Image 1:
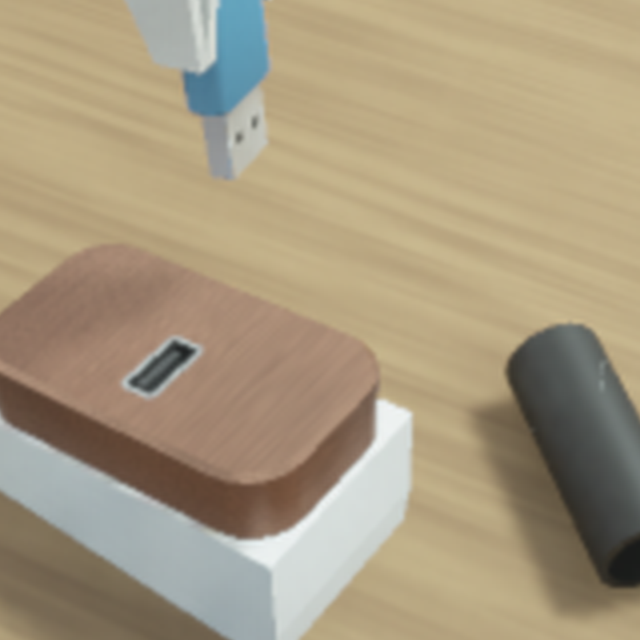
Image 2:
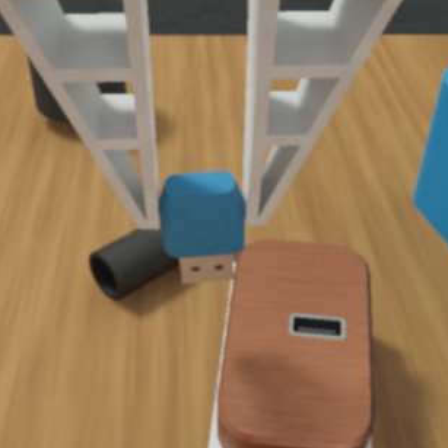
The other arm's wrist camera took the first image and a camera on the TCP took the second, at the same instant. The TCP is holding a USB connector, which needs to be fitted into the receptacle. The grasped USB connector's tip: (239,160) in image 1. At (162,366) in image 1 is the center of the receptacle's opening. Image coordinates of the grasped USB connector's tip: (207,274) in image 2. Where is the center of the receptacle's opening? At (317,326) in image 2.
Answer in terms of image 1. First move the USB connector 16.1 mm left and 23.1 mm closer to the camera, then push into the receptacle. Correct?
No. Swing the USB connector's rear end 3 degrees right and 5 degrees closer to the camera, pivoting on its tip. Turn it 10 degrees clockwise, as seen from its rear end. Then make that move, and slide it straight in.

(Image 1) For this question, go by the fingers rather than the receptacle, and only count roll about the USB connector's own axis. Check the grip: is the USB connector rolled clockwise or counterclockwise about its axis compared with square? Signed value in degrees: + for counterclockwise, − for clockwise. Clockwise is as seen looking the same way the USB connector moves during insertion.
0
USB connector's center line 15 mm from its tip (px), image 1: (227,72)
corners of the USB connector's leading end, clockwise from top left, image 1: (243,140), (268,144), (234,181), (209,177)
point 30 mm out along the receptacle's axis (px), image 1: (139,211)
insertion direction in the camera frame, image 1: [0.09, 0.65, 0.76]
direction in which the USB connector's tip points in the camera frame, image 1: [0.14, 0.70, 0.70]
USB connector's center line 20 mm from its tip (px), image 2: (202,220)
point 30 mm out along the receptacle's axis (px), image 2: (331,249)
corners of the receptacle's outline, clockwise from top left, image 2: (293,316), (341,320), (341,336), (292,332)
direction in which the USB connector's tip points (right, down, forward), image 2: [0.03, 0.59, 0.81]
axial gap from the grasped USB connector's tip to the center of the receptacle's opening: 21.3 mm
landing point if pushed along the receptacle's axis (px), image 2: (208,327)
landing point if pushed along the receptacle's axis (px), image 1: (248,267)

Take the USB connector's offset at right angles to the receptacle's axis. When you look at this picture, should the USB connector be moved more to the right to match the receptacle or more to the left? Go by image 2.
right

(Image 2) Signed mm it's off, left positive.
28.0 mm
